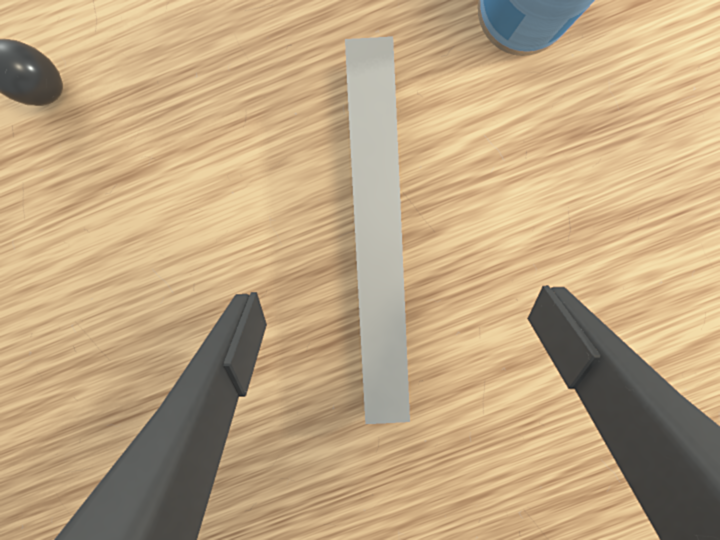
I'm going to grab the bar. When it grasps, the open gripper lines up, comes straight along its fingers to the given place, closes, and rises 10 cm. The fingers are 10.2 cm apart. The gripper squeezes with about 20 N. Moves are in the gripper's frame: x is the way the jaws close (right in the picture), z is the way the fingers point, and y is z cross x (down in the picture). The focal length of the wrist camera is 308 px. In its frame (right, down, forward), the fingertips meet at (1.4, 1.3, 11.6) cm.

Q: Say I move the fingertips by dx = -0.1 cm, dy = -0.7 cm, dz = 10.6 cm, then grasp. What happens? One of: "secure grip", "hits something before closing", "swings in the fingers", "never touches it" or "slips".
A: secure grip

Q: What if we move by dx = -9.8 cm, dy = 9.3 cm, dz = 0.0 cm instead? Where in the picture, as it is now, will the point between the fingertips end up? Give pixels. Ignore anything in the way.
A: (215, 425)

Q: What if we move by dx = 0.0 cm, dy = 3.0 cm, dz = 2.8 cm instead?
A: (388, 308)

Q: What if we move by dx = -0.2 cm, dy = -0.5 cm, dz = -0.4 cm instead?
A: (395, 305)

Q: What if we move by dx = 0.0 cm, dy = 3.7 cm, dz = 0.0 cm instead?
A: (393, 362)

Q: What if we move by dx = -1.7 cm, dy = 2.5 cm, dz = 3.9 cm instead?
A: (354, 287)

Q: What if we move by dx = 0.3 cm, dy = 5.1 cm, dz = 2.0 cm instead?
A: (394, 345)

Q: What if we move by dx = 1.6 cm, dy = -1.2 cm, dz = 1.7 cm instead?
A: (434, 251)

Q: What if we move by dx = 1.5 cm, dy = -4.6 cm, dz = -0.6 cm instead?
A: (466, 197)
